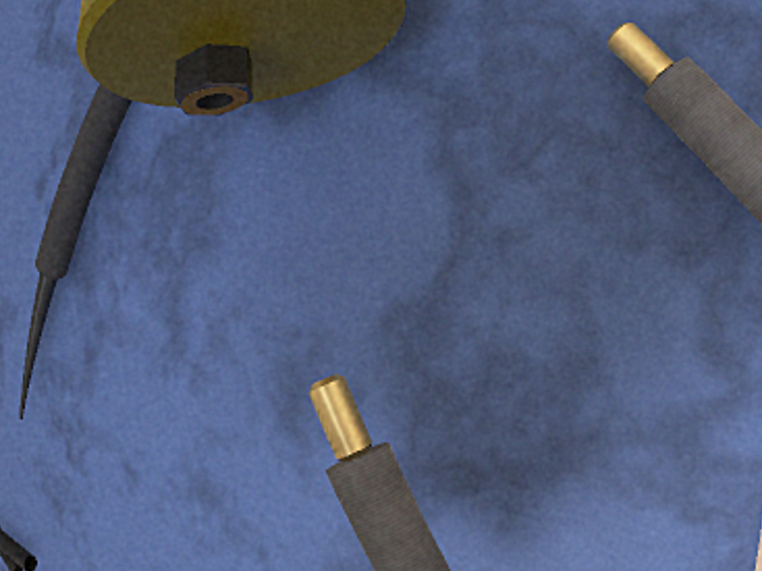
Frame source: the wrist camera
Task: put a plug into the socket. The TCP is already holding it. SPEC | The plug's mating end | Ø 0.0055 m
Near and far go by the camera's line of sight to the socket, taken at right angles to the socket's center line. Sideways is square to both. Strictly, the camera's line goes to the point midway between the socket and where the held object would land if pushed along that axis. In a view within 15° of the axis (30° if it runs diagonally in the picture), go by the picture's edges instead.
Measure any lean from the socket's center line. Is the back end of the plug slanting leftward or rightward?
It slants rightward.
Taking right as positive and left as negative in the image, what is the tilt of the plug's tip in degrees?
-9°
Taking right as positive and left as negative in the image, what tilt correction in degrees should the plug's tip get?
9°
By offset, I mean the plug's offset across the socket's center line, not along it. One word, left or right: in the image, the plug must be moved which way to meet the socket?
left
